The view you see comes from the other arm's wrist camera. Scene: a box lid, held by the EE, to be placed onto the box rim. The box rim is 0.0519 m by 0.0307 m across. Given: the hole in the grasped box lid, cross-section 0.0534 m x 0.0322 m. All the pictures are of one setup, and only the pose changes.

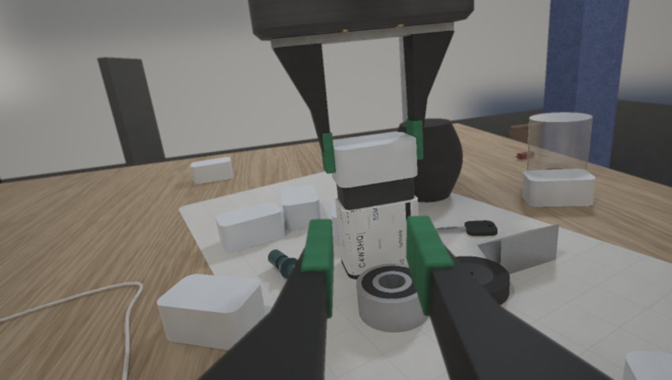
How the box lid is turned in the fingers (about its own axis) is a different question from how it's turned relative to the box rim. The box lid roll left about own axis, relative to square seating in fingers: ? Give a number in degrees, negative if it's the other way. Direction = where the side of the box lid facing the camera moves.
0

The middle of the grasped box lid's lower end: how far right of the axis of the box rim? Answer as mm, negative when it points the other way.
0

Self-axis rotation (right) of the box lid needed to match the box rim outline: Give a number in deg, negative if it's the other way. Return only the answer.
0

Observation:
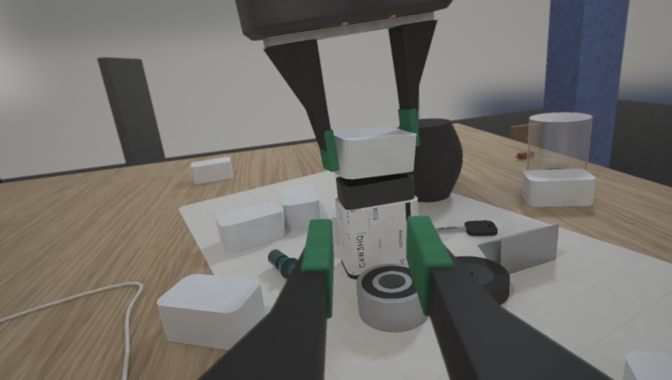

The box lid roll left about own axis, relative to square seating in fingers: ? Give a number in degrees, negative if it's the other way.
0

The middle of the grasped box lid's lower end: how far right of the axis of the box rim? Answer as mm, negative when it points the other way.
-2

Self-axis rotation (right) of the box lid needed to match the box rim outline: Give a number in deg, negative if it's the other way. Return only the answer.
-14

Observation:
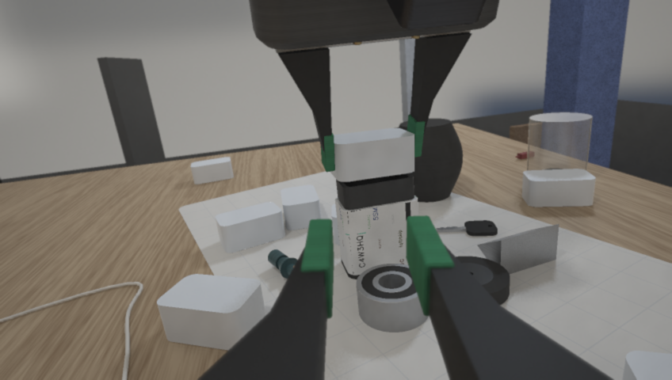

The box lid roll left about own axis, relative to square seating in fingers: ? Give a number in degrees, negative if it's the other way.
0

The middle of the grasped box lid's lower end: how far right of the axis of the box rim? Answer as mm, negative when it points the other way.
-1

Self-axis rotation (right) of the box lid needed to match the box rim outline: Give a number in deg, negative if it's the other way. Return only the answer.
-2

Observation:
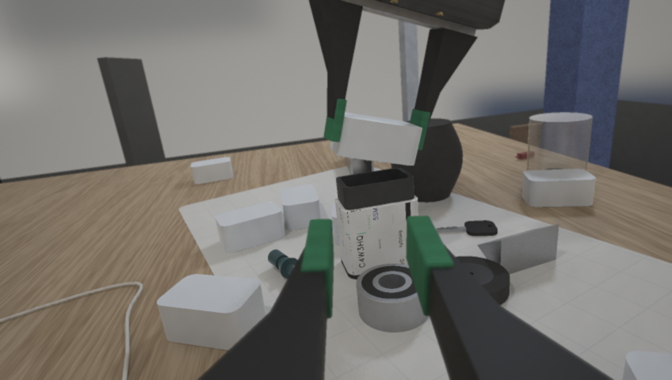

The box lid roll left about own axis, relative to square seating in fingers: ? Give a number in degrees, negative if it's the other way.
12

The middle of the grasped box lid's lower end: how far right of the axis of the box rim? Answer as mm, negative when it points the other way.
-1

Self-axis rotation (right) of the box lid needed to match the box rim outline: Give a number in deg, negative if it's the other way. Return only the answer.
1

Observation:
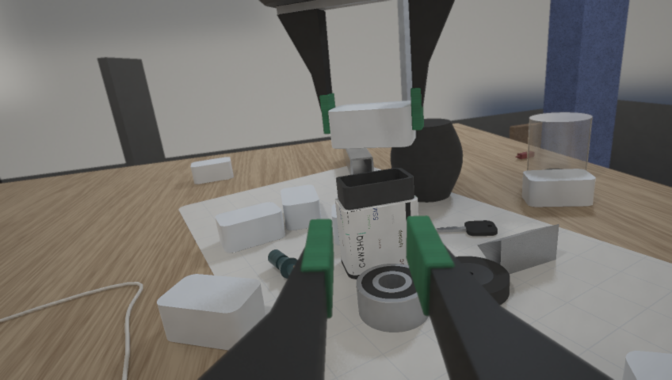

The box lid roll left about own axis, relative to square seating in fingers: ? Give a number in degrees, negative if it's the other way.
0

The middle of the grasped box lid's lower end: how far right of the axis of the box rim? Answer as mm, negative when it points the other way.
2

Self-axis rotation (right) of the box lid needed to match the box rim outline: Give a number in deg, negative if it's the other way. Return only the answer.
30
